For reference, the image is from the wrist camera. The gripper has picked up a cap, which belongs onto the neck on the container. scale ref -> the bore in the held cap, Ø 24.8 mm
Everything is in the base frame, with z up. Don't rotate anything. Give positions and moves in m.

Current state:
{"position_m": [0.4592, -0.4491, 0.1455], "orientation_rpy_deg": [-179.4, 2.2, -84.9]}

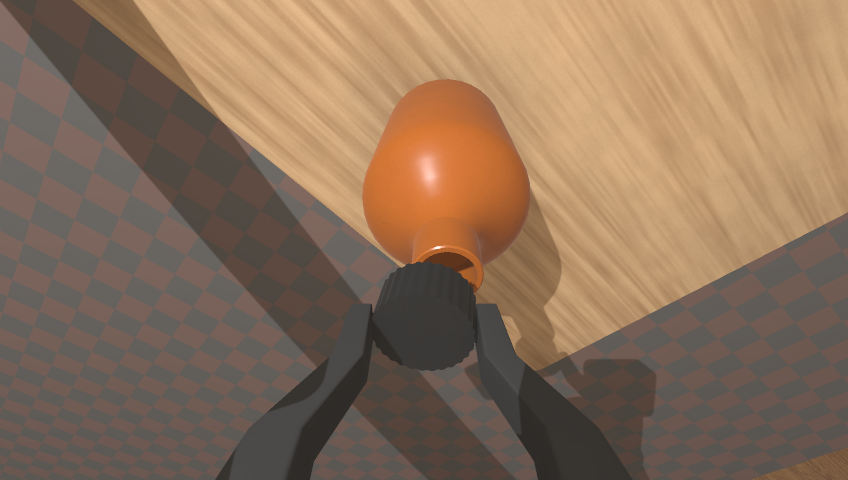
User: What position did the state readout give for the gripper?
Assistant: [0.4592, -0.4491, 0.1455]
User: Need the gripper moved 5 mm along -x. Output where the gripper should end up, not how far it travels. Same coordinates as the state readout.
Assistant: [0.4542, -0.4491, 0.1455]
